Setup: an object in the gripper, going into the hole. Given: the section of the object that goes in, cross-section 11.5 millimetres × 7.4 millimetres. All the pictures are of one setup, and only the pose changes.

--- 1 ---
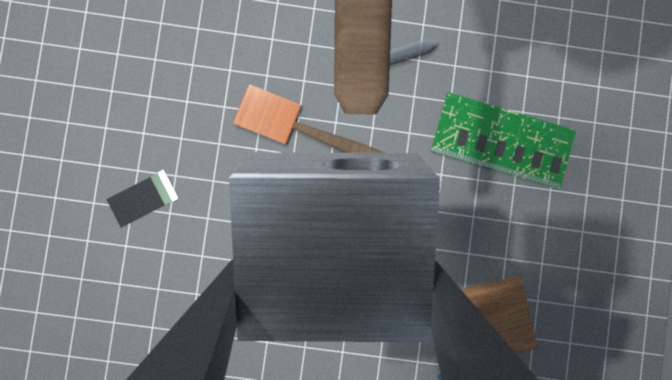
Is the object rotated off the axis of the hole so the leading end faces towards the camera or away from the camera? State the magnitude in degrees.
0°
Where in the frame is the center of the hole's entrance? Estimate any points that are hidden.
(360, 164)

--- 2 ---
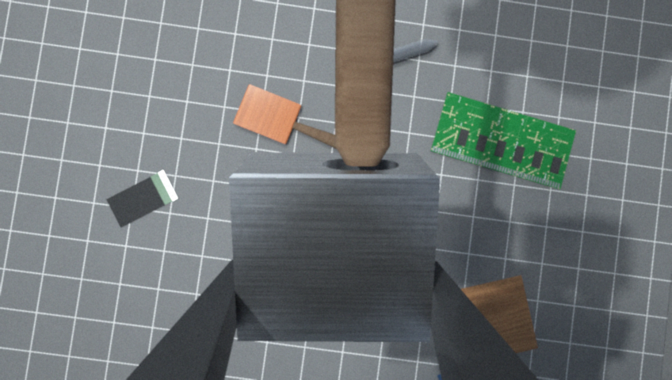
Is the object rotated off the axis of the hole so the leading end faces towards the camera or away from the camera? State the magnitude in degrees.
0°
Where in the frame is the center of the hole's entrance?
(360, 164)

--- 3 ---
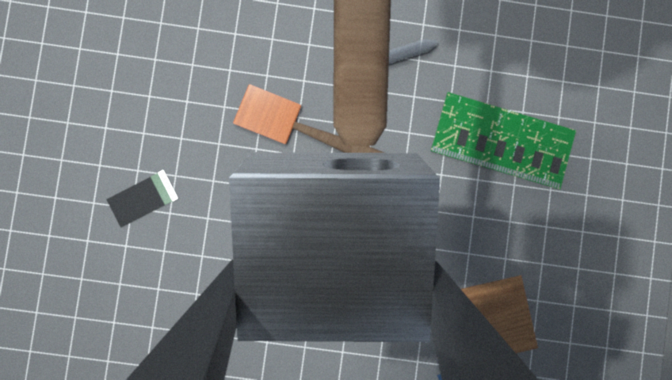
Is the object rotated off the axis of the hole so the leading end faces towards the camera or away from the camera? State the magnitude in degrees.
0°
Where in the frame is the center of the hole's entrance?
(360, 164)

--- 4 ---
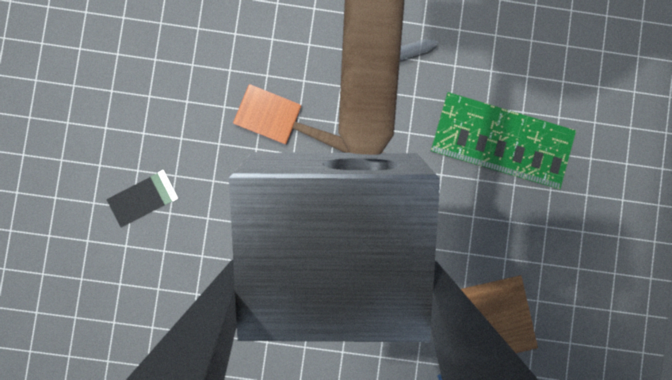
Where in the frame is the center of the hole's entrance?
(360, 164)

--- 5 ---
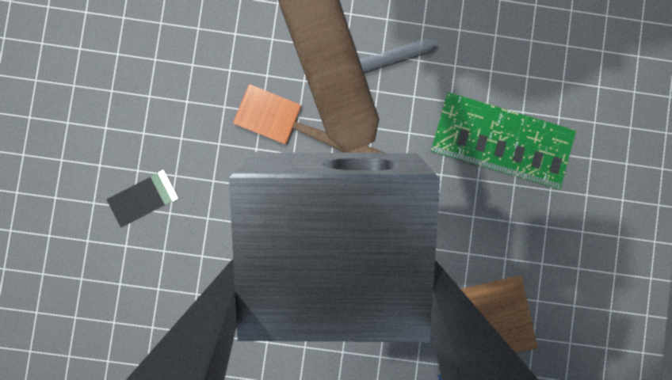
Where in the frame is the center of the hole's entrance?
(360, 164)
